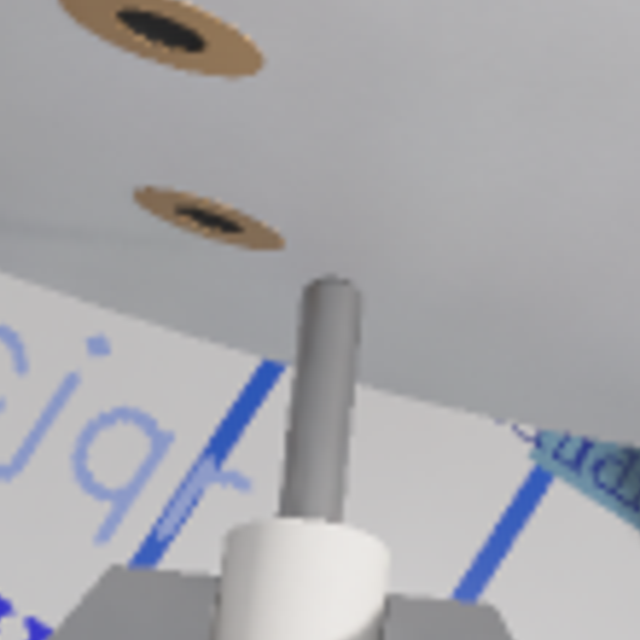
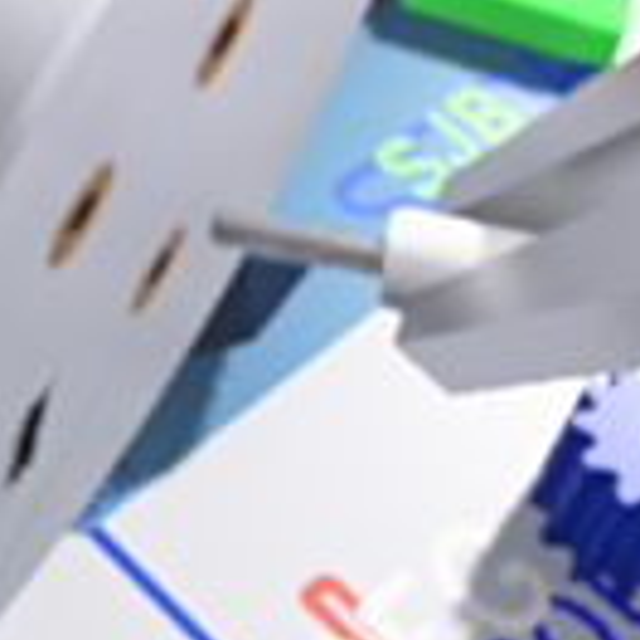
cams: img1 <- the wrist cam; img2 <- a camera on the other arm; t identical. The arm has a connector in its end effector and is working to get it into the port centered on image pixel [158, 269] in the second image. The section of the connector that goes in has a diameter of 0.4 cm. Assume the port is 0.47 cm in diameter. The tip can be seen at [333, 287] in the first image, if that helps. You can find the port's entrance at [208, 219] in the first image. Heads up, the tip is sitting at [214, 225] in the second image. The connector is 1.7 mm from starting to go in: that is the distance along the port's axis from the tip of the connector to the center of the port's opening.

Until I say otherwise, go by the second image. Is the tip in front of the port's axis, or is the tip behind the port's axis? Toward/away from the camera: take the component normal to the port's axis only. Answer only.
behind
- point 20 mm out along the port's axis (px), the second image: [336, 373]
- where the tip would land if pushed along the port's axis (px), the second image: [199, 217]
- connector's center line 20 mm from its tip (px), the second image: [412, 263]
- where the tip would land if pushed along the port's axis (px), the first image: [341, 262]

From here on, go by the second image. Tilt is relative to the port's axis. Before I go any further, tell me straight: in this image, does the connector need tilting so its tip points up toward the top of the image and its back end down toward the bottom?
Yes
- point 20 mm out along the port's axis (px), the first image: [107, 511]
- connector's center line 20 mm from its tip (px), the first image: [303, 579]

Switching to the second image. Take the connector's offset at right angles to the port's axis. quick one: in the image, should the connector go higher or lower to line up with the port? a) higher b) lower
b
